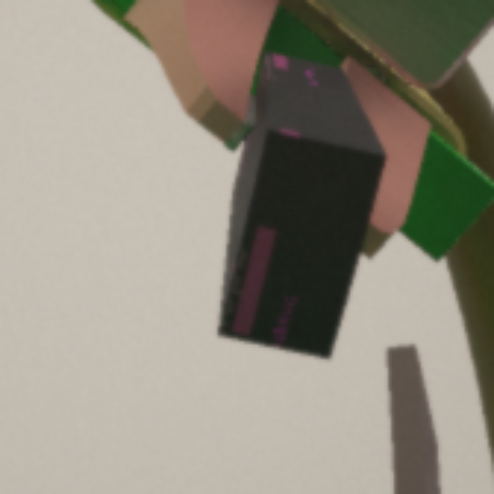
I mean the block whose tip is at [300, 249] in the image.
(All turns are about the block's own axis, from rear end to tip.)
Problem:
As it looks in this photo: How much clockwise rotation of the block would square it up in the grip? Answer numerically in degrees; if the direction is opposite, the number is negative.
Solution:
26
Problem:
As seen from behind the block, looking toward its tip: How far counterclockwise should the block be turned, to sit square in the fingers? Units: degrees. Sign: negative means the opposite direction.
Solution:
26
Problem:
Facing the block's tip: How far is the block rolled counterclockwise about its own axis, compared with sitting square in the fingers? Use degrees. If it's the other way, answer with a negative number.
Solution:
26
